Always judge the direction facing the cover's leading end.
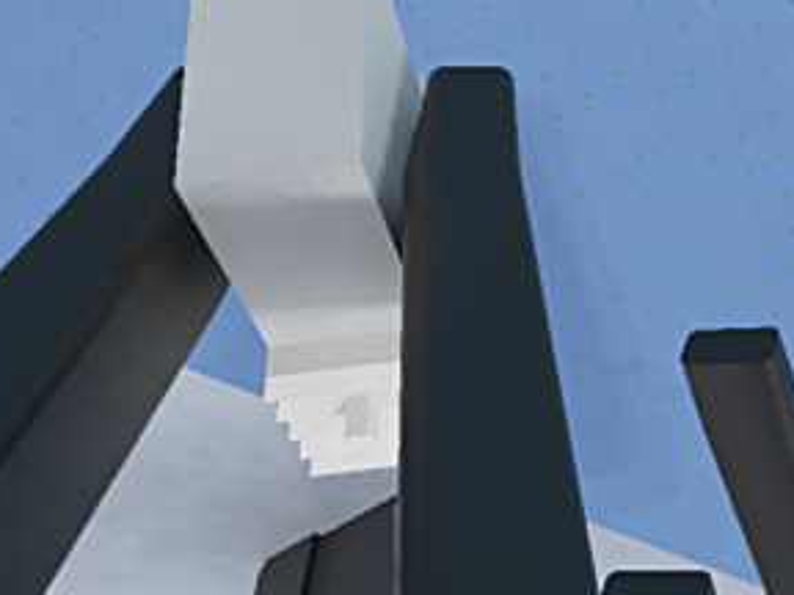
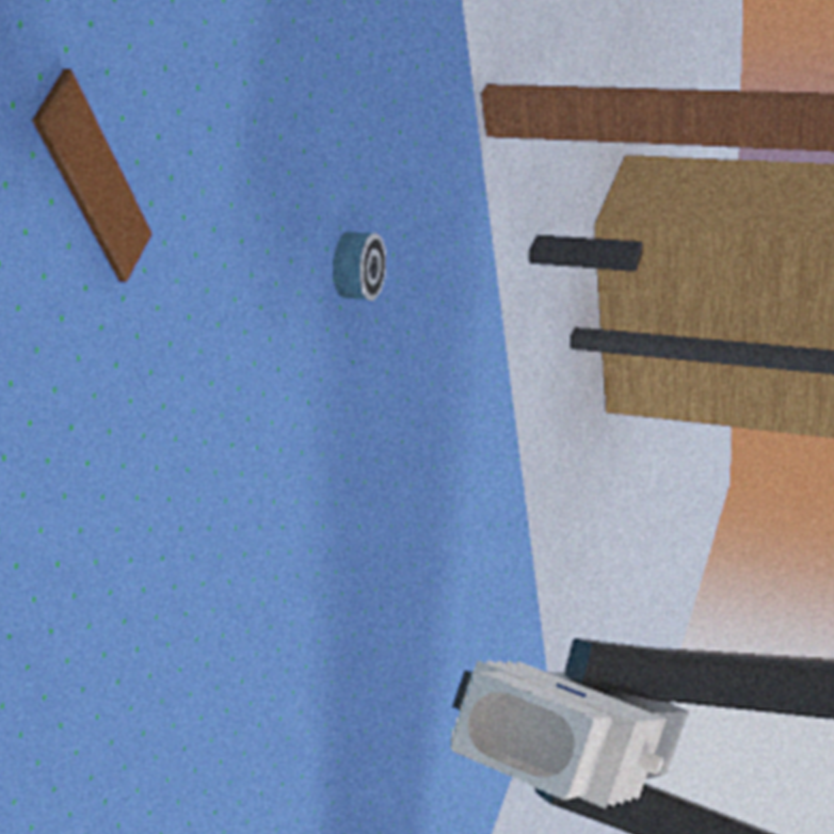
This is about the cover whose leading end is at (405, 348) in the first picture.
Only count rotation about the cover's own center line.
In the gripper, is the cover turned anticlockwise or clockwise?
clockwise
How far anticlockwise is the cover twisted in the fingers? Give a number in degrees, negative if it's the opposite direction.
-6
